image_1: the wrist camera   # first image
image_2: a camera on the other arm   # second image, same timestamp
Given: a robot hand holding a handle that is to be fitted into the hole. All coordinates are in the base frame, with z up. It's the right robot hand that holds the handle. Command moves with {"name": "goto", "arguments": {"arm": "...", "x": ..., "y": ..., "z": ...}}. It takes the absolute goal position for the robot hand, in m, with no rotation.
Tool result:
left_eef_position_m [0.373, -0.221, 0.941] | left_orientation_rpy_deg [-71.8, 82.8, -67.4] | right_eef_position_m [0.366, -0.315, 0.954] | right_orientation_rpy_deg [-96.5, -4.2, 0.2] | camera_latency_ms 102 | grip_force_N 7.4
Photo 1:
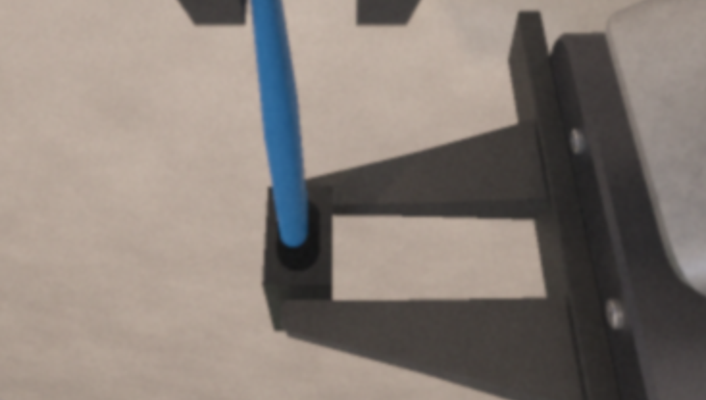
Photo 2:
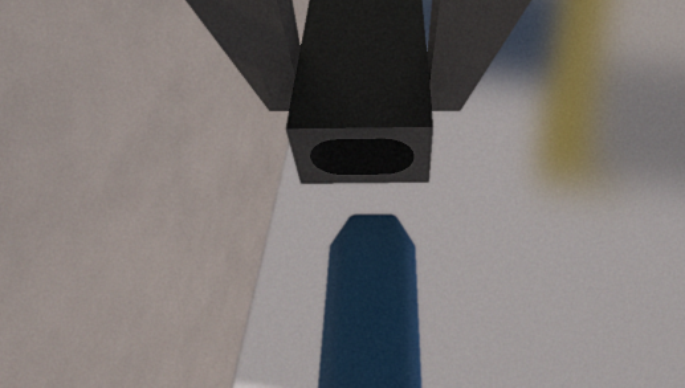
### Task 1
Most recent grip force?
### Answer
7.4 N
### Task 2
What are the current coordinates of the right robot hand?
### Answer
[0.366, -0.315, 0.954]
